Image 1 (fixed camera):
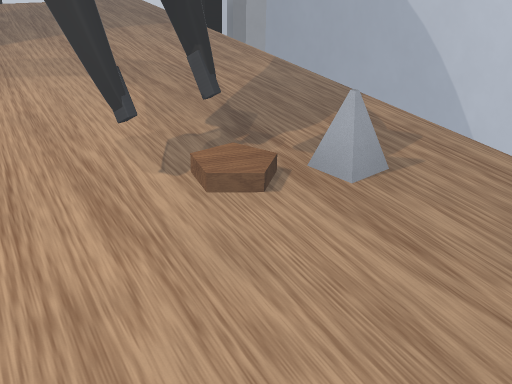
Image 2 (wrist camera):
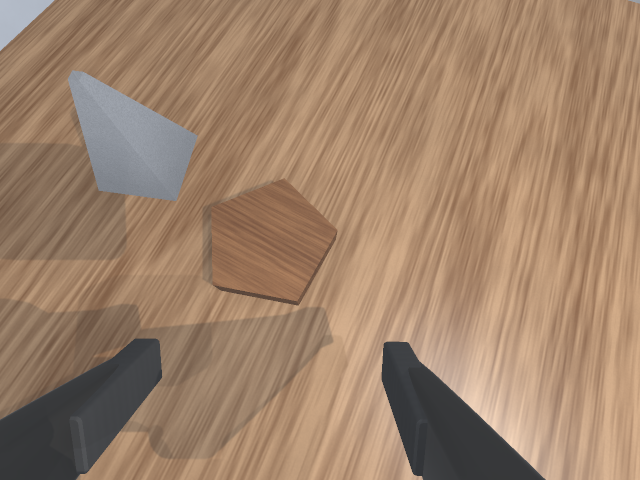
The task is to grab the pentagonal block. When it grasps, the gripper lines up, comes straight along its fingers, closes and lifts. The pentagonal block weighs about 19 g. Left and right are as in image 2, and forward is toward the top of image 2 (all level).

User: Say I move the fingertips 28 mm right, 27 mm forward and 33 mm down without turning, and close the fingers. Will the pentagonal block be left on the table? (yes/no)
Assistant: yes
